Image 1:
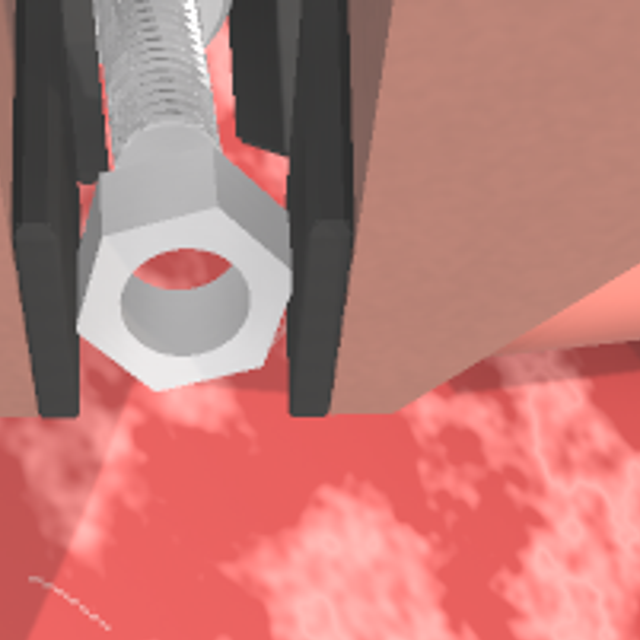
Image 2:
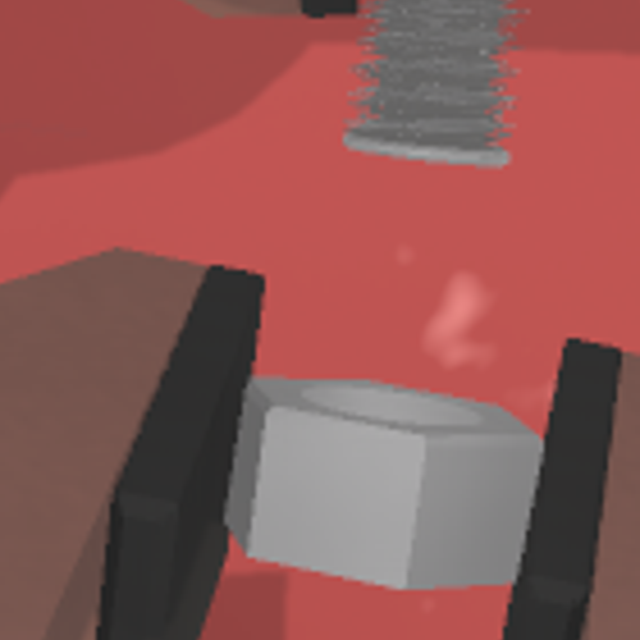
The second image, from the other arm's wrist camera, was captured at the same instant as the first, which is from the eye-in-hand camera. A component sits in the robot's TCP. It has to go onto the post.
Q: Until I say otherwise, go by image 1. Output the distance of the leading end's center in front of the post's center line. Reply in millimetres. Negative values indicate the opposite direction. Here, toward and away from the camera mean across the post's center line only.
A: 2.0

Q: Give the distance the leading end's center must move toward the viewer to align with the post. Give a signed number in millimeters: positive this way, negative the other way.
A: -2.0

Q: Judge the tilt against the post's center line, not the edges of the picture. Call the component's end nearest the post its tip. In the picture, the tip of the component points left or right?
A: right

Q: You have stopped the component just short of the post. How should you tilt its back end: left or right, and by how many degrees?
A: Right, 2°
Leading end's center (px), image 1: (180, 237)
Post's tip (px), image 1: (169, 171)
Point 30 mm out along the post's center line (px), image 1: (225, 582)
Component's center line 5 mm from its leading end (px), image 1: (185, 302)
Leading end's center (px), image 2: (392, 405)
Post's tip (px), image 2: (426, 155)
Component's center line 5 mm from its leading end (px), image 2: (371, 547)
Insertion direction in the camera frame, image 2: [0.12, -0.96, -0.25]
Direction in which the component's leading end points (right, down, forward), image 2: [0.15, -0.96, -0.25]
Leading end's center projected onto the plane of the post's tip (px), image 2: (418, 158)
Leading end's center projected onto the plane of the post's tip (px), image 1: (166, 137)
